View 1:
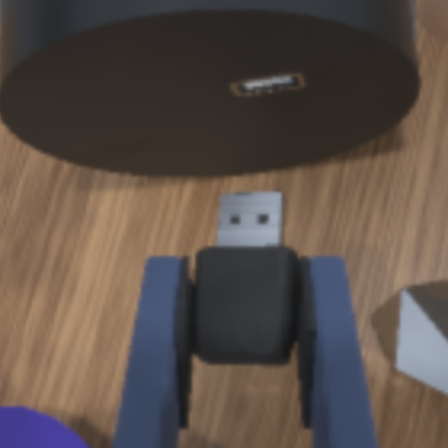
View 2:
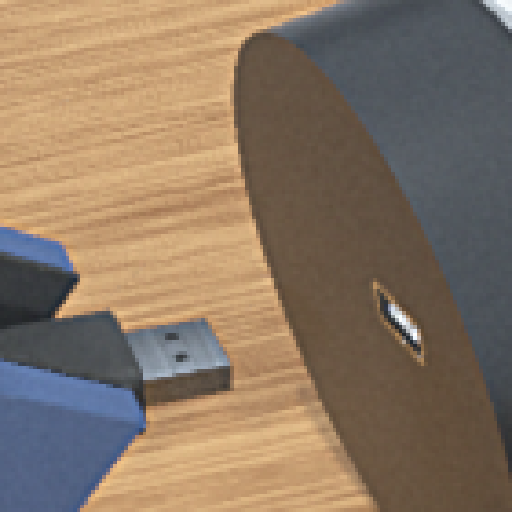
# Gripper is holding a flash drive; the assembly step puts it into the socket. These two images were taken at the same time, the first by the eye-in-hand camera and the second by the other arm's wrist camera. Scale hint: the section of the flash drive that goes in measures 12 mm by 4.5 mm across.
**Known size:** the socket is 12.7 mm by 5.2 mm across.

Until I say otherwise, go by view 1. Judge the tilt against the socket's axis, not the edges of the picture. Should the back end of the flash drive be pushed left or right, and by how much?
Right, 7°

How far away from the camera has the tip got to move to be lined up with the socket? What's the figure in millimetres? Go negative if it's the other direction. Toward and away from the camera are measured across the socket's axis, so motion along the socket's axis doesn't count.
3.1

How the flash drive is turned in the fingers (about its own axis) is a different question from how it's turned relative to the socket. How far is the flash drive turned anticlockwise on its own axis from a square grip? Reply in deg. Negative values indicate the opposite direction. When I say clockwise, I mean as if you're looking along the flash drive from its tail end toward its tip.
14

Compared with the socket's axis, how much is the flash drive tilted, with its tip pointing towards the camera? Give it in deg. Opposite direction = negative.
-9

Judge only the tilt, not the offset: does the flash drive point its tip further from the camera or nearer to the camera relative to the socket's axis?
Further
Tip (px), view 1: (253, 196)
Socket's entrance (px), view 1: (267, 85)
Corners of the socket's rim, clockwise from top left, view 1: (234, 84), (296, 75), (301, 85), (240, 94)
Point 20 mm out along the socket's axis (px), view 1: (275, 179)
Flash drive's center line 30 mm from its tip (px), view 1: (241, 352)
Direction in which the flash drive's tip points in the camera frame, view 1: [0.07, -0.90, 0.42]
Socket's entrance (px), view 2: (399, 322)
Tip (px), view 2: (219, 353)
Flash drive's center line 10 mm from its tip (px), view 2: (144, 367)
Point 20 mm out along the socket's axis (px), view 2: (264, 378)
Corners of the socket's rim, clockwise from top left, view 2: (375, 285), (417, 329), (422, 360), (382, 315)
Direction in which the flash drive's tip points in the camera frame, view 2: [0.93, -0.19, 0.33]
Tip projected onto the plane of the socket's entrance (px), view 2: (382, 286)
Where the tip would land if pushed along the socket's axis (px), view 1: (246, 80)

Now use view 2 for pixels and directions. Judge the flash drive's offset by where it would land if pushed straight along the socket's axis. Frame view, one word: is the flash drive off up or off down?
up

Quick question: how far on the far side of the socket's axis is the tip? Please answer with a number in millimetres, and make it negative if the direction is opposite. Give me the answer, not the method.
0.7
